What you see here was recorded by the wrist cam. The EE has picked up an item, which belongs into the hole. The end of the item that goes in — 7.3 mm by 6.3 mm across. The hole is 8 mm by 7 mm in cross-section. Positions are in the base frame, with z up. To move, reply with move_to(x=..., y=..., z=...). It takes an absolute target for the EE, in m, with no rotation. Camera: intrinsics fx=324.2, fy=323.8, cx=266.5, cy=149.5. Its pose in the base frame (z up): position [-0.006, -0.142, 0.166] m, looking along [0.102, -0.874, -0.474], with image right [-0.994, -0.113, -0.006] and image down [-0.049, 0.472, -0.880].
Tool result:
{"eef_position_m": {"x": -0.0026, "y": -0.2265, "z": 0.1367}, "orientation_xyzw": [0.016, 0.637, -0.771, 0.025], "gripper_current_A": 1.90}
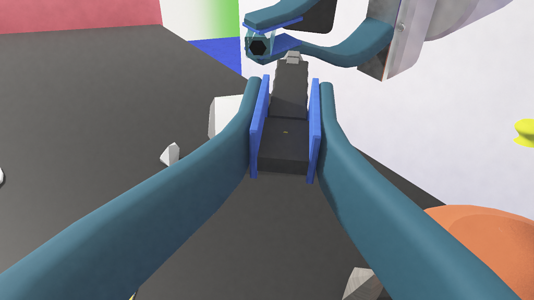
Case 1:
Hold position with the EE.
move_to(x=-0.0026, y=-0.2265, z=0.1367)
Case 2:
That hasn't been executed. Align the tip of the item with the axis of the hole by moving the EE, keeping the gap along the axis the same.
move_to(x=0.0142, y=-0.2291, z=0.1269)
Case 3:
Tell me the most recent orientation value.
[0.016, 0.637, -0.771, 0.025]
